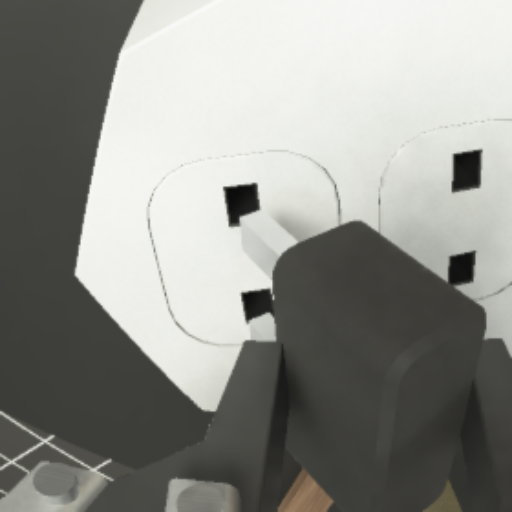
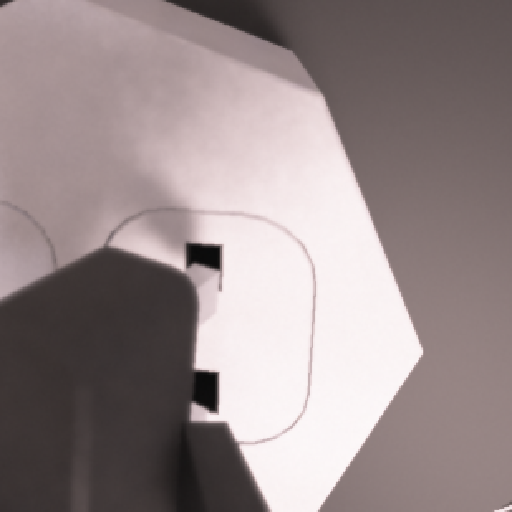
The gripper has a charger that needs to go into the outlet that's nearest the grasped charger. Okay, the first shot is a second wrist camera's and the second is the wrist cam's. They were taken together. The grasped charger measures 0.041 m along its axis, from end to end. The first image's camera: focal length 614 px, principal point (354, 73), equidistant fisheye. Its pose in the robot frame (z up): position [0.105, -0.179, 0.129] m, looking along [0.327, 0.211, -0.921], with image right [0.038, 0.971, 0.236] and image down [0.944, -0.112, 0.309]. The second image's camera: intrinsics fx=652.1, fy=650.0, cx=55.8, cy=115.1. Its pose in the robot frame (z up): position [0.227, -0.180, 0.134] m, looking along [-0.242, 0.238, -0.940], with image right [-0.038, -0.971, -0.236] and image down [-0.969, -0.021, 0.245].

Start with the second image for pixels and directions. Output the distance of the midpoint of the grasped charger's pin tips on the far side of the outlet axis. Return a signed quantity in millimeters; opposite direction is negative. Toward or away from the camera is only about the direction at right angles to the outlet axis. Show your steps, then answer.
The second image: leading end at (201, 355), outlet at (202, 330)
The first image: leading end at (254, 281), outlet at (250, 259)
Let g be the gap along the axis, d the offset away from the second image's camera, and s the offset to the right in the second image
s ≈ 0.0 mm
In the second image it looks 3.5 mm out along the axis: 0.53 g + 0.85 d = 3.5
In the first image it looks 3.8 mm out along the axis: 0.58 g - 0.81 d - 0.03 s = 3.8
Solving: g = 6.6 mm, d = 0.0 mm
So: 0.0
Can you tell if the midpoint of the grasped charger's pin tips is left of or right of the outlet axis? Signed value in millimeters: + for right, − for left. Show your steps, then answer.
Leading end at (201, 355), outlet at (202, 330)
Gap along the axis ≈ 6.6 mm
Pushed straight in, it lands at (202, 330)
Its miss has a component of 0.1 px left
Scale that way ≈ 6.55 px/mm
Offset = 0.1 / 6.55 = 0.0 mm
So: 0.0
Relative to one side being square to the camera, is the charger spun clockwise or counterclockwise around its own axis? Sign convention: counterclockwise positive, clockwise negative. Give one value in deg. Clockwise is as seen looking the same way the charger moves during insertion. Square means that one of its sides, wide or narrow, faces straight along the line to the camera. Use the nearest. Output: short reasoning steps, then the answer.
Across its leading end, its midline runs from (188, 350) to (213, 360)
Square to the camera, that would run from (191, 344) to (211, 366)
So it's rolled about 34° counterclockwise
So: 34
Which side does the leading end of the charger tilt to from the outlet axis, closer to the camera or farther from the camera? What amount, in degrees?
4° farther
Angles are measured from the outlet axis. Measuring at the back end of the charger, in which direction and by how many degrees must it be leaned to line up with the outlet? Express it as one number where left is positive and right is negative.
-25°
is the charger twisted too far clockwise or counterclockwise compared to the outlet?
clockwise
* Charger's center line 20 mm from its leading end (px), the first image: (326, 355)
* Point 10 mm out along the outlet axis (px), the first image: (256, 294)
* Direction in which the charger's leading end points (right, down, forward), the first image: [-0.62, -0.31, 0.72]
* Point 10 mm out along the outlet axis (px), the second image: (200, 369)
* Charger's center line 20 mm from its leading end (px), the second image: (128, 423)
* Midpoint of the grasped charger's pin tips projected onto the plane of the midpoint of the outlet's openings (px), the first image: (250, 258)
